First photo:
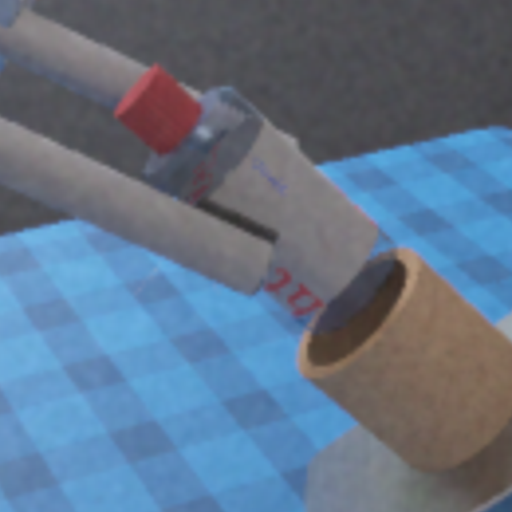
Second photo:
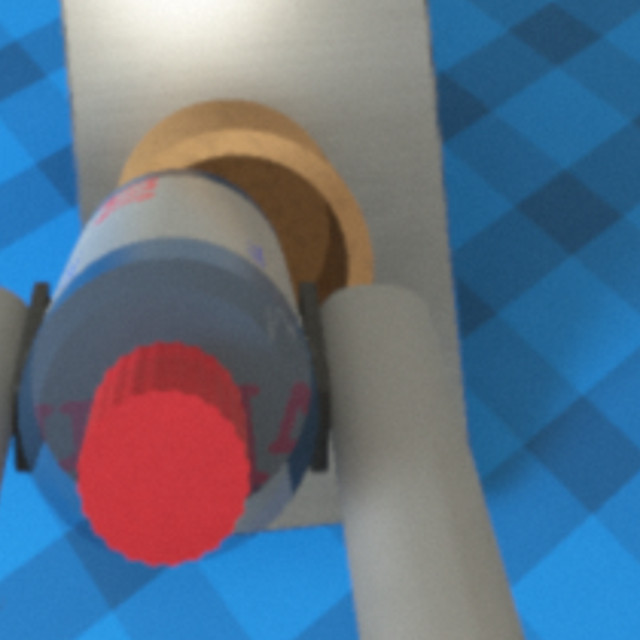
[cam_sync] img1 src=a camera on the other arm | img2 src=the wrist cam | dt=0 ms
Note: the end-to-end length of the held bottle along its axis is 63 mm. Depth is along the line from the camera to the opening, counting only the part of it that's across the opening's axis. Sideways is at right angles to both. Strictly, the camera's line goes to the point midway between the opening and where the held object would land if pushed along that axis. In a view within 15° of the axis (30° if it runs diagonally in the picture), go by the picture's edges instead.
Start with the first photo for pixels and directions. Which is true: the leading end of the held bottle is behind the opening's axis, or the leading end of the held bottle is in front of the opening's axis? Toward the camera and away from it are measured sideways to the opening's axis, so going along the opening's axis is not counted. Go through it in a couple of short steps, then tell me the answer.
The first photo: leading end at x=356, y=291, opening at x=355, y=312
The second photo: leading end at x=179, y=270, opening at x=237, y=267
Let g be the gap along the axis, d the offset away from the first photo's camera, and s the offset downward in the first photo
s ≈ -3.3 mm
In the first photo it looks 2.9 mm out along the axis: 0.92 g + 0.4 d = 2.9
In the second photo it looks -7.1 mm across the axis (right is positive): -0.95 d + 0.32 s = -7.1
Solving: g = 0.4 mm, d = 6.4 mm
=> behind
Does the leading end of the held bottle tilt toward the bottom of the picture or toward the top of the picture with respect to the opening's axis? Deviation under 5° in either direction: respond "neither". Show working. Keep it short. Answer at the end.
Leading end at x=356, y=291
50 mm back along its center line: x=184, y=134
If it were straight, that would be at x=182, y=137
The difference has a component of 3.1 px toward the top of the picture
At about 5.16 px/mm, that's 3.1 / 5.16 = 0.6 mm
Its rear end leans asin(0.6 / 50) = 1° that way, so its leading end points toward the bottom of the picture
=> neither
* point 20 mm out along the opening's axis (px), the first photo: x=287, y=252
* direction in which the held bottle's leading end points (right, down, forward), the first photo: [0.74, 0.58, 0.34]
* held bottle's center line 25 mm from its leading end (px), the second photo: x=174, y=328
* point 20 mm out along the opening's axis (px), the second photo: x=244, y=313
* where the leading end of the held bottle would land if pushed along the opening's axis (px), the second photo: x=179, y=269
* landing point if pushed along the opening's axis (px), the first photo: x=357, y=292
